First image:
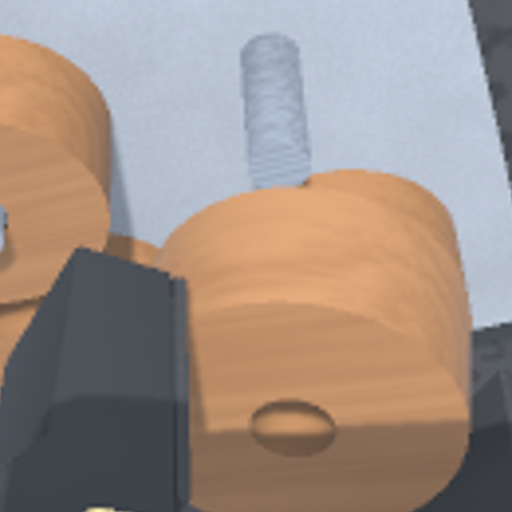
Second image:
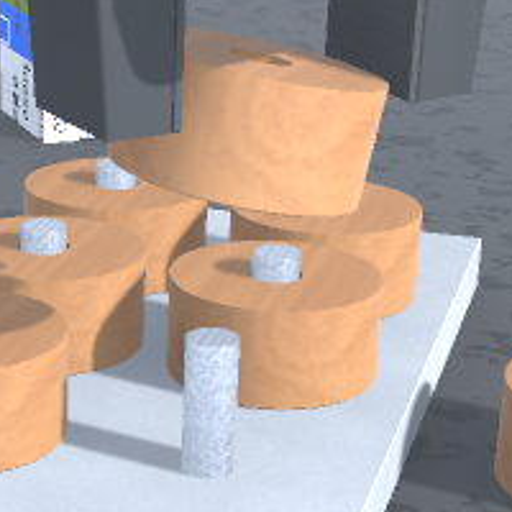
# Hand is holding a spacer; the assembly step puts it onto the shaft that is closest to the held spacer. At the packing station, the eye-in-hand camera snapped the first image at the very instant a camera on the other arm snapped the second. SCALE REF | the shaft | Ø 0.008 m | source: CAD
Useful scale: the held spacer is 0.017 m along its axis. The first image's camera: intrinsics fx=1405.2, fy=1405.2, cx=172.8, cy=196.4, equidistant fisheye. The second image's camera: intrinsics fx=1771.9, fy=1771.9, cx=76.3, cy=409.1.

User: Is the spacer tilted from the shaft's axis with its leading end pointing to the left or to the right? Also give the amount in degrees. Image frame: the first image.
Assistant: right, 8.3°
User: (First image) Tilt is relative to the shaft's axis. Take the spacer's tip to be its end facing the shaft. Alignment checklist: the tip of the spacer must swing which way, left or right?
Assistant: left
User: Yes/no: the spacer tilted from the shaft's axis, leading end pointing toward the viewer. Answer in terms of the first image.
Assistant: no
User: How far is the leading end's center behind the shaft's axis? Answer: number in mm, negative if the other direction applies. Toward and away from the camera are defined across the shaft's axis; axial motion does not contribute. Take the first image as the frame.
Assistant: -2.9
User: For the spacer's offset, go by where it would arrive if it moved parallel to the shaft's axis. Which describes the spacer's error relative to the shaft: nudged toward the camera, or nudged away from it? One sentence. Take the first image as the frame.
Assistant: It's nudged toward the camera.
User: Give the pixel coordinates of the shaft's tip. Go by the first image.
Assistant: [279, 168]
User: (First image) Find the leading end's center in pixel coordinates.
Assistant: [307, 311]
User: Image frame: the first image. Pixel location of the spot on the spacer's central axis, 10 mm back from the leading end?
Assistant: [299, 377]
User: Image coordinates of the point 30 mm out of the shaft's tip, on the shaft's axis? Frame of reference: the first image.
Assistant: [295, 363]
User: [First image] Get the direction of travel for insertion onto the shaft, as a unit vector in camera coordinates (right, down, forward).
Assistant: [-0.01, -0.73, 0.69]
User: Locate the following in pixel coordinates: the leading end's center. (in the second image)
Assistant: [231, 178]
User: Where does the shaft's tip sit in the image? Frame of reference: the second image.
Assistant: [212, 337]
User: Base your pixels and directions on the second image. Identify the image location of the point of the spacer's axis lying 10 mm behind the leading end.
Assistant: [247, 109]
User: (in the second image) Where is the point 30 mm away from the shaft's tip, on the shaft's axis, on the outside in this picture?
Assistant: [220, 138]
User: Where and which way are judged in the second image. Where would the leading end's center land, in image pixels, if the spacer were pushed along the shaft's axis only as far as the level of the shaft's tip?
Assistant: [224, 344]
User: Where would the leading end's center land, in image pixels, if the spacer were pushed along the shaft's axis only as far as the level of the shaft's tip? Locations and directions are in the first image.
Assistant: [292, 151]
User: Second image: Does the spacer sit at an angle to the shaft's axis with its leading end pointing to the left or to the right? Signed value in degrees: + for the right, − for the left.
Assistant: -10.4
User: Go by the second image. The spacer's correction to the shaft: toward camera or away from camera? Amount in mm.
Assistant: Away from camera, 2.8 mm.
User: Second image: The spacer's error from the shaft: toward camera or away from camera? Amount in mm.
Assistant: Toward camera, 2.8 mm.
